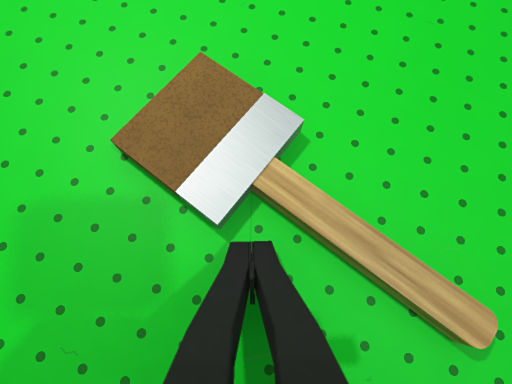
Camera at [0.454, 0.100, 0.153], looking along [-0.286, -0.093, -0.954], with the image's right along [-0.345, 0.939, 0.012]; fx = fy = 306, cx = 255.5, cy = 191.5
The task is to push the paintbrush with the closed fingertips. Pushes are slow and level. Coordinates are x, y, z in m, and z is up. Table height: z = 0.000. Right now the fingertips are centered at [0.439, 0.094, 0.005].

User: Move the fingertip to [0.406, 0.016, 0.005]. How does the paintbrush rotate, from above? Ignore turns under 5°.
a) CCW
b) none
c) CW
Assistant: c

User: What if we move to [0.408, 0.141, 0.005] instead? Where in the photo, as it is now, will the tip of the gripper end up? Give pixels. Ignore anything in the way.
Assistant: [362, 227]
